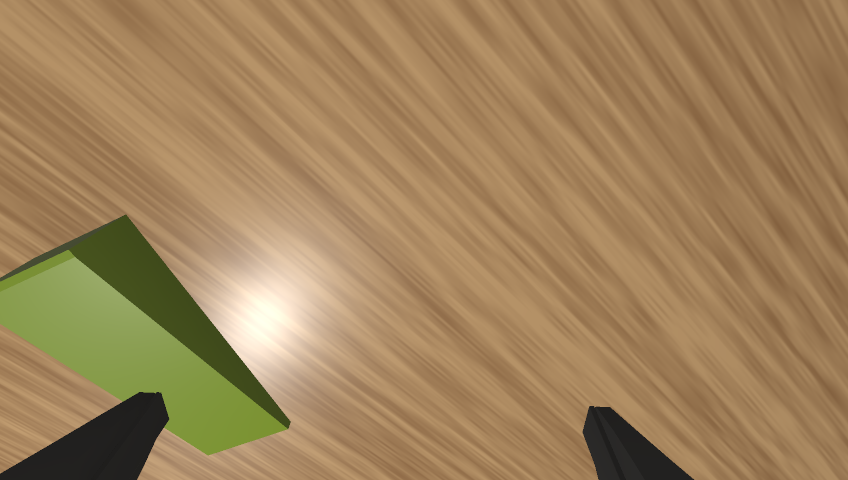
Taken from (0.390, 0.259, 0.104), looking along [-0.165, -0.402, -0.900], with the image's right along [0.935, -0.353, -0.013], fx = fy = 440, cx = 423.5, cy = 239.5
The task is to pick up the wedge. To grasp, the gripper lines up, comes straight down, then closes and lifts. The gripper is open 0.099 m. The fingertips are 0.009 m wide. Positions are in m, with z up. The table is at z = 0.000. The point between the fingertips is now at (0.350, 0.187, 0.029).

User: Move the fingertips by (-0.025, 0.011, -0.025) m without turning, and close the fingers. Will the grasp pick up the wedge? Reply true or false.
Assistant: false

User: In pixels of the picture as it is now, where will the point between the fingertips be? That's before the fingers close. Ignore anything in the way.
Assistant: (291, 339)

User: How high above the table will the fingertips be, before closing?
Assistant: 0.004 m

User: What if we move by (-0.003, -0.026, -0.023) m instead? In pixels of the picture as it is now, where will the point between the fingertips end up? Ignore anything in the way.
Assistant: (408, 412)

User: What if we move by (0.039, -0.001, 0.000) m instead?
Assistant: (537, 371)

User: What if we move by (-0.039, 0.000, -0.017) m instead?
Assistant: (256, 398)

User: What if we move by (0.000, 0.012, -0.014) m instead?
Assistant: (362, 334)

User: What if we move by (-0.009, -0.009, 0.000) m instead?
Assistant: (358, 446)
